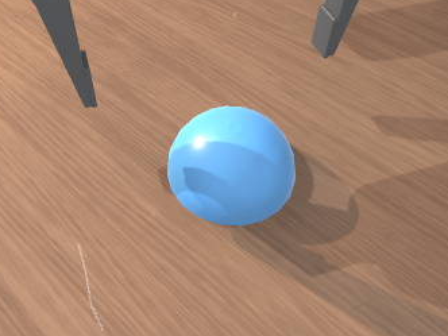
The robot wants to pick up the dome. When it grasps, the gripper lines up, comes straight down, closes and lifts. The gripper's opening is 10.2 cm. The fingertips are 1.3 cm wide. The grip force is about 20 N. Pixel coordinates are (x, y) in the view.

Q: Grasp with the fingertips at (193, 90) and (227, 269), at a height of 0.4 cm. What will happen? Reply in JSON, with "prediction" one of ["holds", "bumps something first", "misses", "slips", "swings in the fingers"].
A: {"prediction": "holds"}
